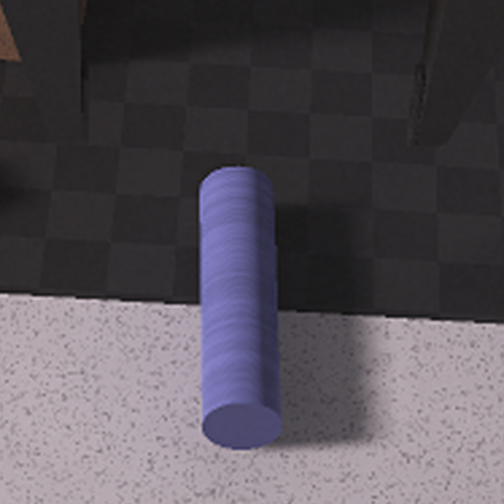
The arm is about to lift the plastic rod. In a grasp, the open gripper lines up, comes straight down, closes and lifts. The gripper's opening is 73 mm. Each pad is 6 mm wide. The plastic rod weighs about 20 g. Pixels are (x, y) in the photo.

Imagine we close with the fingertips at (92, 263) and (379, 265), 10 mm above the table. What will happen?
It's held firmly, and lifts cleanly.
